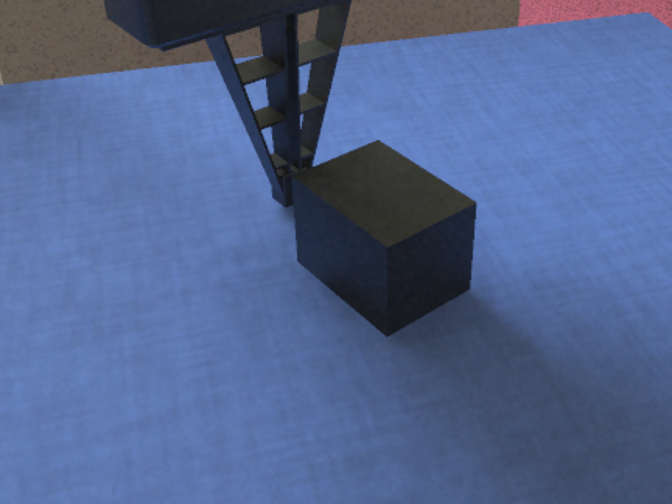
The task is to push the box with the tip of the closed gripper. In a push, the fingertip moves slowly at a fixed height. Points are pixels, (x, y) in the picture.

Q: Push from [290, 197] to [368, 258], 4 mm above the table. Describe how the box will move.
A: It slides along with almost no turn.

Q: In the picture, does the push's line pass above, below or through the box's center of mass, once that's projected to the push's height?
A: Through it

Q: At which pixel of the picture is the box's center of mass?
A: [382, 233]

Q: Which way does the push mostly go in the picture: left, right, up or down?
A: right
